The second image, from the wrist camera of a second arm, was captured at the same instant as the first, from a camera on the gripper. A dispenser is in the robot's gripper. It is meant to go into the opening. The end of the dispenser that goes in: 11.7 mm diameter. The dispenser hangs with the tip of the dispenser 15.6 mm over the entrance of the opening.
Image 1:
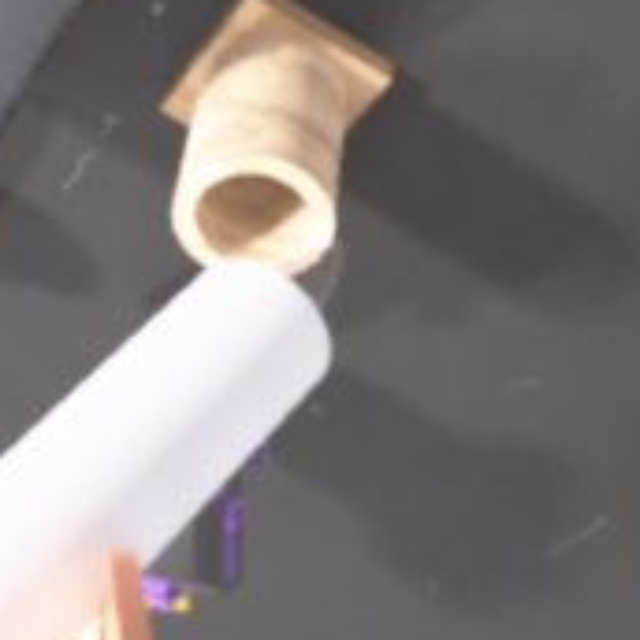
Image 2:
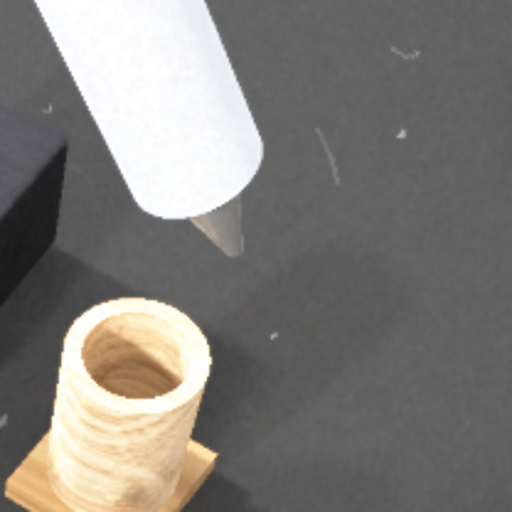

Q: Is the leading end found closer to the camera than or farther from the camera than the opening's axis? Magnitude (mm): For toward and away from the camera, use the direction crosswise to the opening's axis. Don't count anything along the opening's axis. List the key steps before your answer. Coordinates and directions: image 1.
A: Image 1: leading end at [338, 248], opening at [252, 220]
Image 2: leading end at [234, 251], opening at [136, 355]
Let g be the gap along the axis, d the offset away from image 1's camera, and s the offset to the right in image 1
s ≈ 12.1 mm
In image 1 it looks 2.0 mm out along the axis: 0.62 g + 0.78 d - 0.03 s = 2.0
In image 2 it looks 18.0 mm out along the axis: 0.61 g - 0.79 d + 0.08 s = 18.0
Solving: g = 15.7 mm, d = -9.4 mm
So: 9.4 mm closer

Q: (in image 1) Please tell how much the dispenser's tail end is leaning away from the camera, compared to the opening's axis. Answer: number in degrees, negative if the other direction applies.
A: -1

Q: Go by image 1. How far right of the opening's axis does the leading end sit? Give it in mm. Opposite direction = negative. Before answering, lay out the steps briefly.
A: Leading end at [338, 248], opening at [252, 220]
Gap along the axis ≈ 15.6 mm
Pushed straight in, it lands at [345, 177]
Its miss has a component of 86.7 px right
Scale that way ≈ 7.19 px/mm
Offset = 86.7 / 7.19 = 12.1 mm
So: 12.1

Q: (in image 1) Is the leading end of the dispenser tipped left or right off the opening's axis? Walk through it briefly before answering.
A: Leading end at [338, 248]
50 mm back along its center line: [113, 473]
If it were straight, that would be at [311, 544]
The difference has a component of 206.6 px left
At about 9.32 px/mm, that's 206.6 / 9.32 = 22.2 mm
Its tail end leans asin(22.2 / 50) = 26° that way, so its leading end points right
So: Right
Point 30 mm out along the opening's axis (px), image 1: [228, 362]
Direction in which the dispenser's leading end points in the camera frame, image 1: [0.62, -0.50, 0.60]
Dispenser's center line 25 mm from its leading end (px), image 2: [183, 138]
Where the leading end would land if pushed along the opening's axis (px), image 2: [216, 315]

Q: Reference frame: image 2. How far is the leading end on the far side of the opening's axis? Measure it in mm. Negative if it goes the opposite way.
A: 11.0

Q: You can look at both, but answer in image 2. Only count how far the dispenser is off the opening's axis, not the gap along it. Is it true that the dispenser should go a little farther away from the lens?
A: No
